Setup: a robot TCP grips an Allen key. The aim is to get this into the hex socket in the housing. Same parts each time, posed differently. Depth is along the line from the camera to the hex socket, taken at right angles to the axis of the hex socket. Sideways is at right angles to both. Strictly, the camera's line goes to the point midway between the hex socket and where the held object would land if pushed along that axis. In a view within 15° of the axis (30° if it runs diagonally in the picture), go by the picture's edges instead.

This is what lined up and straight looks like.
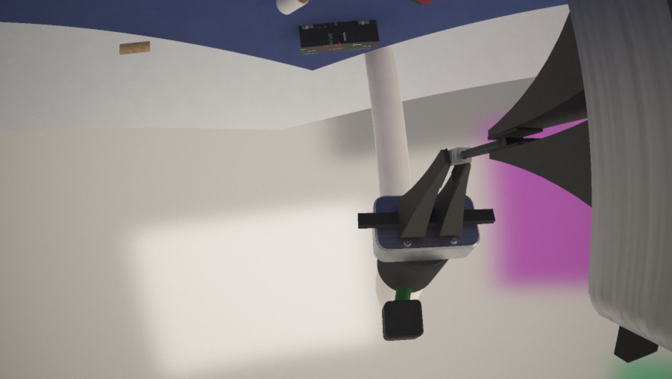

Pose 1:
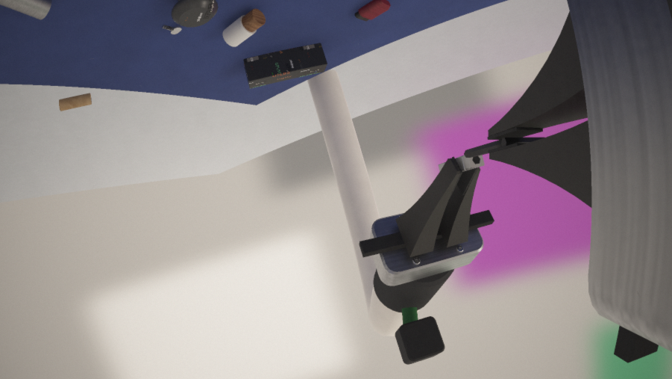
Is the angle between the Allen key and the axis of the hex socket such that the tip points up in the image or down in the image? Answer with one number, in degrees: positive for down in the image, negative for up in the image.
-2
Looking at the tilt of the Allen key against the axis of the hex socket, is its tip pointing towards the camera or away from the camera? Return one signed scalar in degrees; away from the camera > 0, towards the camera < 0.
10
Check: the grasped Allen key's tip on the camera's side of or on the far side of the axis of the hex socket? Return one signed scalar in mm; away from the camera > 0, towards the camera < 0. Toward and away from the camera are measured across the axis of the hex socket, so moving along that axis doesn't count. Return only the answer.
-4
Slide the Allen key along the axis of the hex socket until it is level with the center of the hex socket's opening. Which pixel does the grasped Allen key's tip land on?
(467, 154)
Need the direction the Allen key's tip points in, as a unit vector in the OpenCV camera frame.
[0.02, -0.01, 1.00]

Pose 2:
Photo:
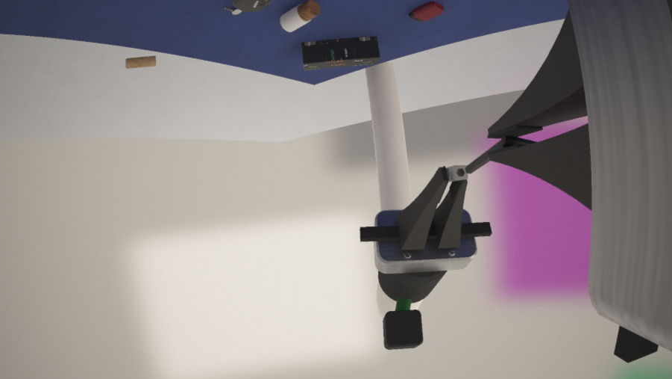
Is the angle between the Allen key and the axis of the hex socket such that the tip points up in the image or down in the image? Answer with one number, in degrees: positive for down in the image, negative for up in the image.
9
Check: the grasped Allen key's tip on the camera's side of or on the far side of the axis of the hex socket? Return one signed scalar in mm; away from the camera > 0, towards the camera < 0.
-2
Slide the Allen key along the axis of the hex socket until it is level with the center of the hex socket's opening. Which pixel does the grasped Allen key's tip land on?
(457, 172)
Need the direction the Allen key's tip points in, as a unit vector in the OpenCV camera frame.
[0.02, 0.18, 0.98]

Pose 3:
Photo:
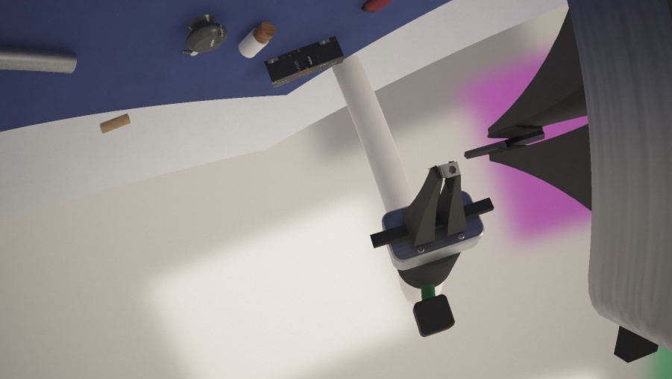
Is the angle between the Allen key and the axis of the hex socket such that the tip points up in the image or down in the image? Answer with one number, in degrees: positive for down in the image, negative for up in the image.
0
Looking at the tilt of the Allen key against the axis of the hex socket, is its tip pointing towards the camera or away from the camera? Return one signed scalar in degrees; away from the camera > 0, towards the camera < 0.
0
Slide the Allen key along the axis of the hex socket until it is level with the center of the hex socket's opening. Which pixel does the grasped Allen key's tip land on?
(451, 158)
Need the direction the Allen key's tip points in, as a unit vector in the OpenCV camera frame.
[0.02, -0.01, 1.00]

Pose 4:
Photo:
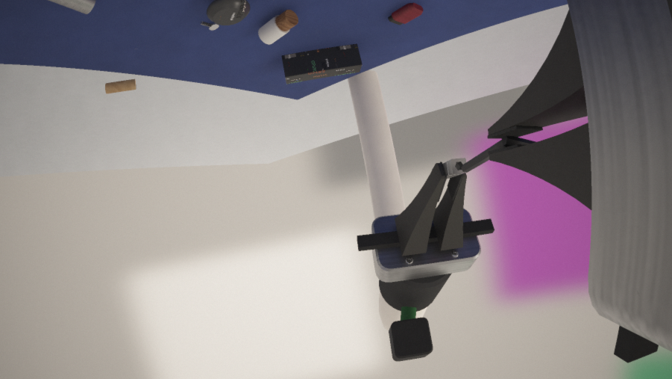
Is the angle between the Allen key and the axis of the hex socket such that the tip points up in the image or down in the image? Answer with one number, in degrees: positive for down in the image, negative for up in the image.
5
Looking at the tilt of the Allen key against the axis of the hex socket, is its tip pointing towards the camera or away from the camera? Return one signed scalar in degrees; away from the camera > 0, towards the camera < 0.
-3
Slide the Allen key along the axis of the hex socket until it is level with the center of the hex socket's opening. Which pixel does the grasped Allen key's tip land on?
(459, 170)
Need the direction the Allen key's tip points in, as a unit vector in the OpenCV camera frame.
[-0.03, 0.16, 0.99]

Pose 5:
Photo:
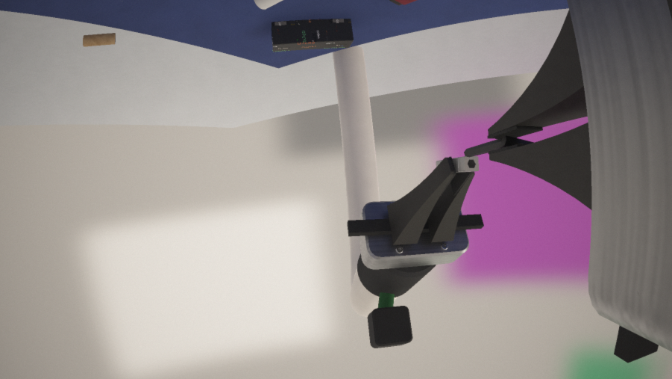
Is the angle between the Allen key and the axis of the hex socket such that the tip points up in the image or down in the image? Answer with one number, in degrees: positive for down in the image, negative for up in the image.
2
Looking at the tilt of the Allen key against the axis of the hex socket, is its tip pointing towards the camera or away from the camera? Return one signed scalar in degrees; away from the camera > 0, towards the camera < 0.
8
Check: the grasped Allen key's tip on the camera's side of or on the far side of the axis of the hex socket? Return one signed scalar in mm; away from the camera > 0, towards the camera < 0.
-3
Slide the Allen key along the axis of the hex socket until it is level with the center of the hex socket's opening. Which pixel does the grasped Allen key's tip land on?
(465, 153)
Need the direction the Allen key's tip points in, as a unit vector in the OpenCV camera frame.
[0.02, -0.01, 1.00]

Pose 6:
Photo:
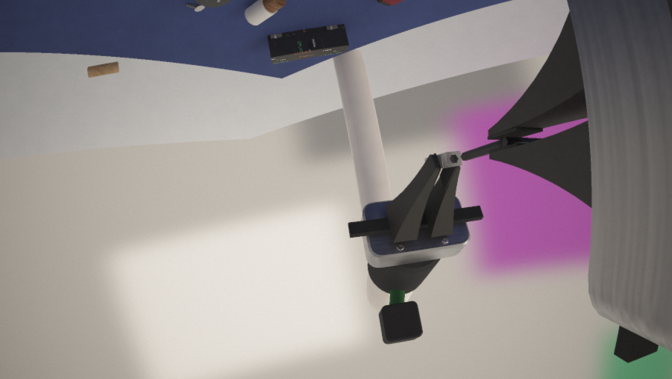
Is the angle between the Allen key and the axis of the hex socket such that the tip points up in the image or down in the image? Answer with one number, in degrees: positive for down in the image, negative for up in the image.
2
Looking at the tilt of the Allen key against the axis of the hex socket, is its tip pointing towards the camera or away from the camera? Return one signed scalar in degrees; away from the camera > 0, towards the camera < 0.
1
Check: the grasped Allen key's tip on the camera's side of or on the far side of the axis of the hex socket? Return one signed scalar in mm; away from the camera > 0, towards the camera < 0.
2
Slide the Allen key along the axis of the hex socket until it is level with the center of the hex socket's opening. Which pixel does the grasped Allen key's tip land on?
(456, 158)
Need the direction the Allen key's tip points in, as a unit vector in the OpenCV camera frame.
[-0.03, 0.02, 1.00]

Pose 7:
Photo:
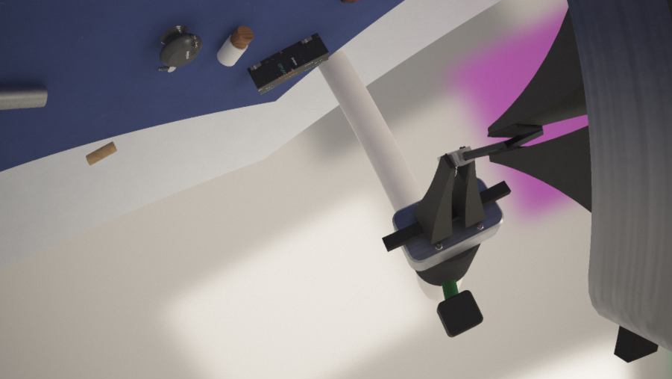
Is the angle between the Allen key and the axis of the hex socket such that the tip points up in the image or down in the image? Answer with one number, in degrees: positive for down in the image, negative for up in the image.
0
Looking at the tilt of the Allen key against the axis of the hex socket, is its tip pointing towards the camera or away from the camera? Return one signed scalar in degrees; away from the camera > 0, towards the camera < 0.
0
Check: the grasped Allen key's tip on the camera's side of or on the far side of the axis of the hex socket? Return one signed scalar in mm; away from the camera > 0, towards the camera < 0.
0
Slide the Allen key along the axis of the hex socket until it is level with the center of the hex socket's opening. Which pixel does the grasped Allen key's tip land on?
(466, 155)
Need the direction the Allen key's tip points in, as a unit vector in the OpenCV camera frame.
[0.01, -0.01, 1.00]
